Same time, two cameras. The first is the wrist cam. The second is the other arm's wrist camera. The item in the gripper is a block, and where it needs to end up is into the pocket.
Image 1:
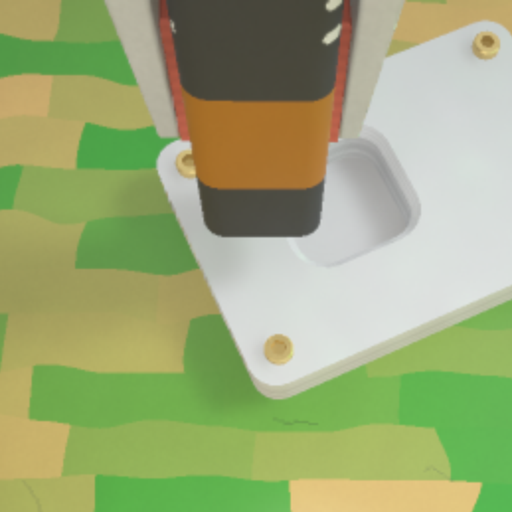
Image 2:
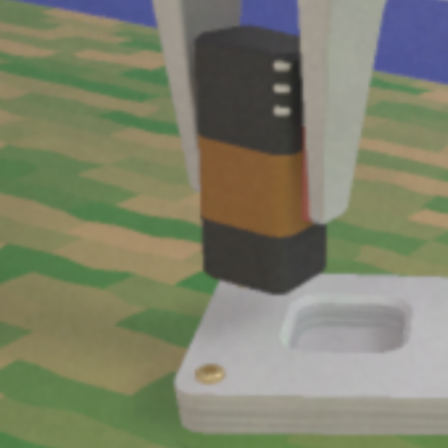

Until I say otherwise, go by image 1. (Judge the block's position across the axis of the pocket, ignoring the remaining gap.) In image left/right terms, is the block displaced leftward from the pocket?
Yes

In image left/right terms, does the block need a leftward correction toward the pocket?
No

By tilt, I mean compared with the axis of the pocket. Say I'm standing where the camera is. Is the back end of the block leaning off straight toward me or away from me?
Away

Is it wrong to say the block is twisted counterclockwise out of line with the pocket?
Yes

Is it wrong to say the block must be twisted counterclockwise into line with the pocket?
No

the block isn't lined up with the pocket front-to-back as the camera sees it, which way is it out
forward, toward the camera

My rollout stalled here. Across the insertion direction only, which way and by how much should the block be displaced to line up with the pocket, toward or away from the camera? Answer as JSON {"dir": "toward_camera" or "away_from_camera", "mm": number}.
{"dir": "away_from_camera", "mm": 6.1}

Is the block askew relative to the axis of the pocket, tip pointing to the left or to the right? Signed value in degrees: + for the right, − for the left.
-3

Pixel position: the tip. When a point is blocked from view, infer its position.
(261, 191)

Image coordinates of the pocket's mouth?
(340, 193)

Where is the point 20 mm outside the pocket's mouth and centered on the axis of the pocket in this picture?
(347, 104)

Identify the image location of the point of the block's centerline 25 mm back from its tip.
(256, 38)

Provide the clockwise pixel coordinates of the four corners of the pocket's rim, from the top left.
(259, 166), (369, 122), (422, 221), (310, 268)

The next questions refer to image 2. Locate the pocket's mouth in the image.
(348, 322)

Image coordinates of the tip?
(266, 273)

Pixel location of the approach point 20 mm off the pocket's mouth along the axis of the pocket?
(342, 221)

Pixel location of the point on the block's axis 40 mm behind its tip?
(265, 41)

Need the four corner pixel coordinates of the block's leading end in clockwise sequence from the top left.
(203, 276), (251, 250), (325, 270), (281, 297)

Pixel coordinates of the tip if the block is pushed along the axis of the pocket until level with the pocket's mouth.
(271, 321)

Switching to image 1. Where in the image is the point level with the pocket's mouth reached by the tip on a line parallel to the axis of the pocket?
(266, 227)

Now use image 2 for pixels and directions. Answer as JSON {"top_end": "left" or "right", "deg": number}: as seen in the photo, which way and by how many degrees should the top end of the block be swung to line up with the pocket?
{"top_end": "left", "deg": 5}

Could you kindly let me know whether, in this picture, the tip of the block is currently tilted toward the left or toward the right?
The tip is tilted toward the left.
